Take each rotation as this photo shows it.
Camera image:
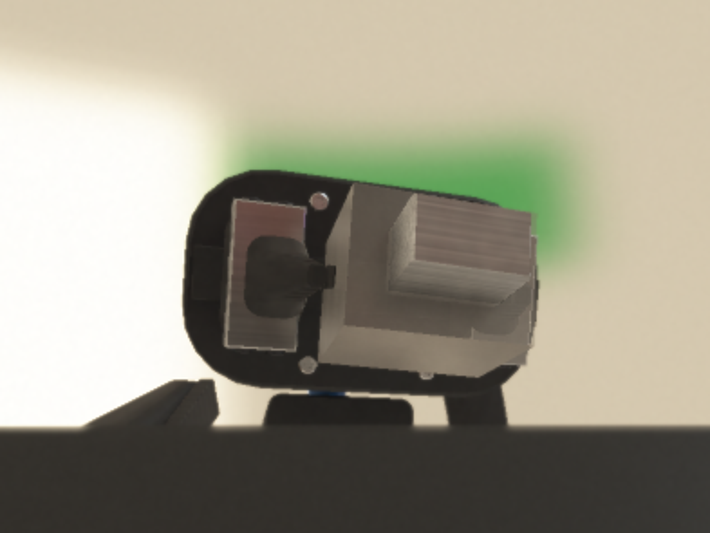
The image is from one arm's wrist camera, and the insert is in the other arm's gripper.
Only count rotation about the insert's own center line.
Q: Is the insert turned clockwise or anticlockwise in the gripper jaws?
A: Clockwise
